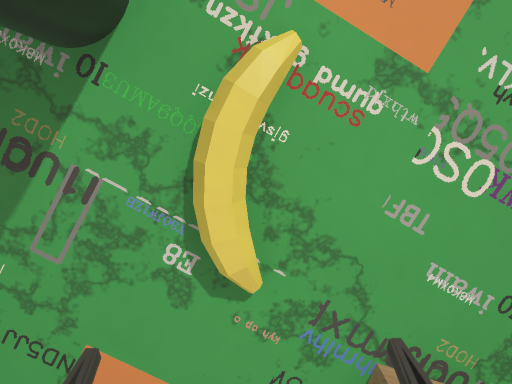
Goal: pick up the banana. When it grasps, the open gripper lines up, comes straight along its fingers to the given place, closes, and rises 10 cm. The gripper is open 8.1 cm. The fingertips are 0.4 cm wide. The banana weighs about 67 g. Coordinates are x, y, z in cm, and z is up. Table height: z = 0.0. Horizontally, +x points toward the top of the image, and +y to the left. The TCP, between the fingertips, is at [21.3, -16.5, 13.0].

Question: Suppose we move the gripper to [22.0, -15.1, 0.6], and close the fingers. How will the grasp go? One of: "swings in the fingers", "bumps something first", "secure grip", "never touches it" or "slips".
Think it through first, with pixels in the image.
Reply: Open fingertips: [150, 218] and [288, 215]
Their height above the table: 0.6 cm
Way in: clear.
The fingers overlap it by 2.0 cm from their tips.
Width at the pads: 2.8 cm
Once gripped, the pads press on it about 5° from head-on.
Weight: about 67 g
Center of mass: [233, 165]
The pads can hold that.
Answer: secure grip

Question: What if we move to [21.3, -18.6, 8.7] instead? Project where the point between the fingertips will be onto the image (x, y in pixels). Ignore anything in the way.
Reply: [297, 282]

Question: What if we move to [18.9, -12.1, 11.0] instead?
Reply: [115, 381]

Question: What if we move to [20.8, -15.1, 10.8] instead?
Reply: [203, 324]

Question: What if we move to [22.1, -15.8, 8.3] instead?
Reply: [226, 262]
